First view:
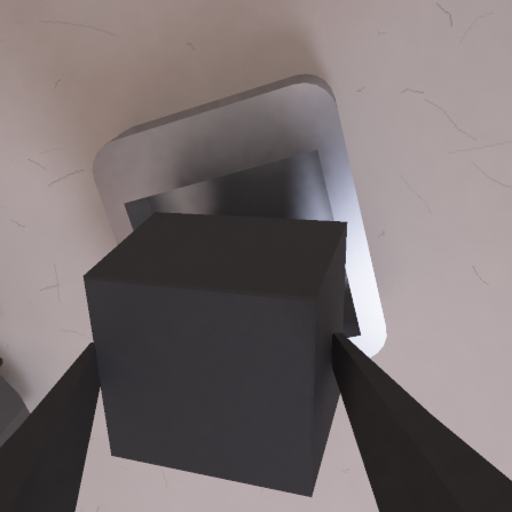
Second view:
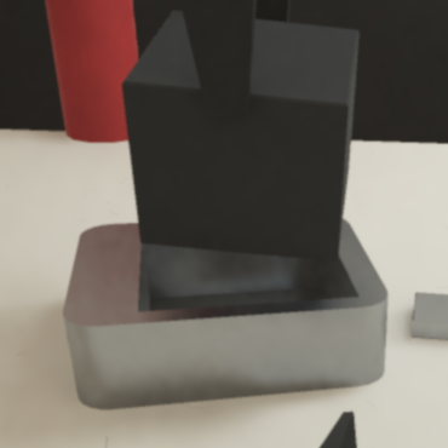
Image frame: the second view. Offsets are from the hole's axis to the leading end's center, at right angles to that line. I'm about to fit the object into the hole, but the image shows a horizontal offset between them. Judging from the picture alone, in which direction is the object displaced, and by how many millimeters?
Right, 4.7 mm.

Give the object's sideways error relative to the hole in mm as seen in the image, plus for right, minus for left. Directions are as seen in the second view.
+4.7 mm

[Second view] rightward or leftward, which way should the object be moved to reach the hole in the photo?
leftward

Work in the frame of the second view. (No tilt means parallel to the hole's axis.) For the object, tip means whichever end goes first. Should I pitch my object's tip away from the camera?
No.

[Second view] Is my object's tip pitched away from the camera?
Yes.

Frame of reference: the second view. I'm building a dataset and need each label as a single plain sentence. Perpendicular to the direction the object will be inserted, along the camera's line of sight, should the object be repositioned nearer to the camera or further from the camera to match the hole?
It should be repositioned nearer to the camera.

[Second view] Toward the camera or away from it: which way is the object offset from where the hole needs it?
Away

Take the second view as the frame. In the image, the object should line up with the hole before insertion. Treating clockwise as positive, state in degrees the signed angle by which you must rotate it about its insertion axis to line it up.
-14°

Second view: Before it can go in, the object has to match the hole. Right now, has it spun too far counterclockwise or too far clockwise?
clockwise

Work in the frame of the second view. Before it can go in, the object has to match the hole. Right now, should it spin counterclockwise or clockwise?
counterclockwise

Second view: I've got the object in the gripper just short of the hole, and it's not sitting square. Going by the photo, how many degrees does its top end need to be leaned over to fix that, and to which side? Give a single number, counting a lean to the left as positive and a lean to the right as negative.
2°
